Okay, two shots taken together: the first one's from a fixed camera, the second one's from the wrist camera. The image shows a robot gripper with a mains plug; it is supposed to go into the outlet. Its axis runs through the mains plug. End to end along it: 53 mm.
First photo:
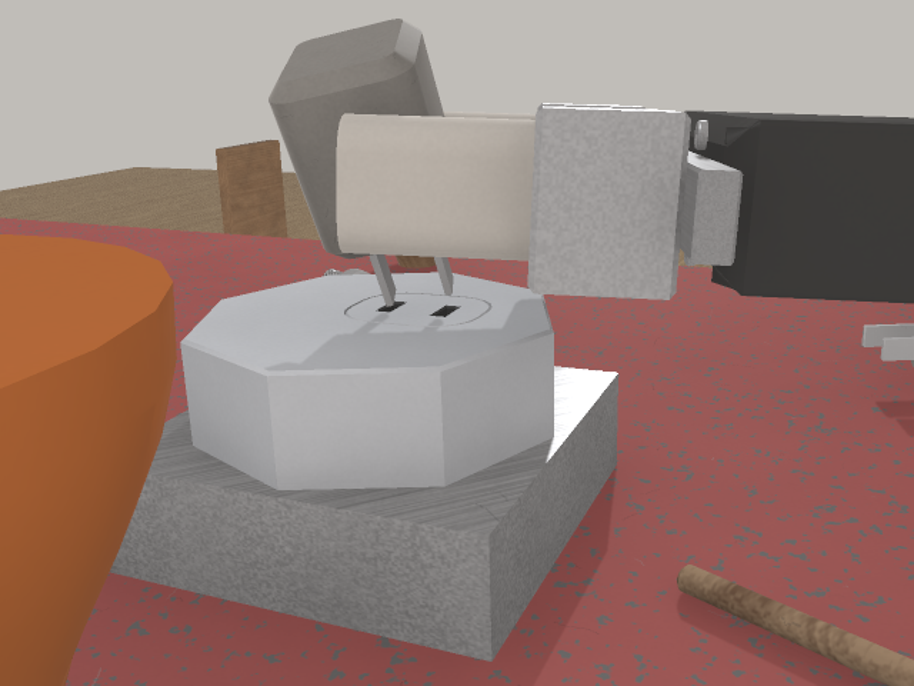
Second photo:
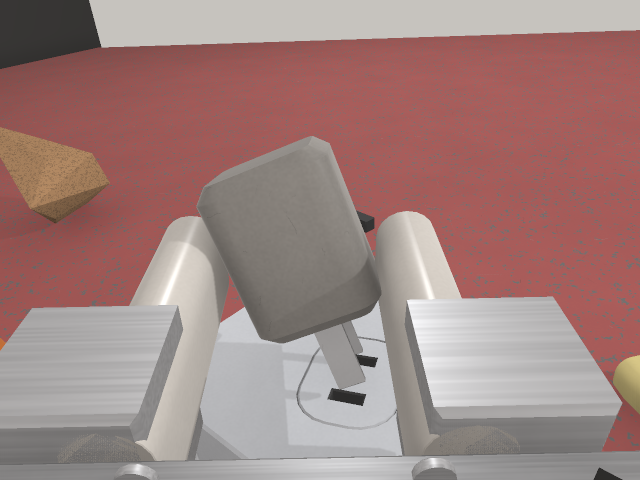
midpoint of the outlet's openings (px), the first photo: (418, 308)
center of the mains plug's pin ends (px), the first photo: (420, 293)
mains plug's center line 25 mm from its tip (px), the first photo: (387, 188)
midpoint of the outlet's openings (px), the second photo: (353, 377)
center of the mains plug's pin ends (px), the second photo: (352, 369)
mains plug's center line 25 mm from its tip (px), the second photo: (312, 277)
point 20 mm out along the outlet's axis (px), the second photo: (349, 310)
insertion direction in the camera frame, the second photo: [0.07, 0.88, 0.47]
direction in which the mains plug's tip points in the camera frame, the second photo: [0.37, 0.89, 0.27]
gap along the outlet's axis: 3.4 mm
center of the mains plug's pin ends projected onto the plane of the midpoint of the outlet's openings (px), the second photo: (352, 379)
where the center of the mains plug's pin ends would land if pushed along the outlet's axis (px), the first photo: (421, 309)
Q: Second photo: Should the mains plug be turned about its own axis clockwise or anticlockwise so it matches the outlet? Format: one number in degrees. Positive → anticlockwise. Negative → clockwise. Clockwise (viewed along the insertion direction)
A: -18
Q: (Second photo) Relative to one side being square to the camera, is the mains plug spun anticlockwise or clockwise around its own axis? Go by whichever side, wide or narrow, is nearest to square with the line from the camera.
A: clockwise
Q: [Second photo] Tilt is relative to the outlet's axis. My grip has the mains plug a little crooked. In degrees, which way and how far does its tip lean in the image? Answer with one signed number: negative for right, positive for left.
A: -18°
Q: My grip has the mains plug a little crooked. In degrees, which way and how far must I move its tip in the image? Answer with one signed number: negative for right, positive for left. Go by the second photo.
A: 18°
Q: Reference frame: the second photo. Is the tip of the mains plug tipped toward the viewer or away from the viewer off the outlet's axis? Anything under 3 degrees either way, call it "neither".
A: toward
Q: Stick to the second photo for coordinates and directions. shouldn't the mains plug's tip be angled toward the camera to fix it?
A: no
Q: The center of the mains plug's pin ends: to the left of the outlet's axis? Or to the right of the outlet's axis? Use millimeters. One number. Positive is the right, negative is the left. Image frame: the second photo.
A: -0.2
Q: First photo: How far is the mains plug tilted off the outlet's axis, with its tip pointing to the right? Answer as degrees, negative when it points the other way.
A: 13
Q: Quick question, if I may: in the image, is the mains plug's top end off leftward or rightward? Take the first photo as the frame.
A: It is off 13° leftward.
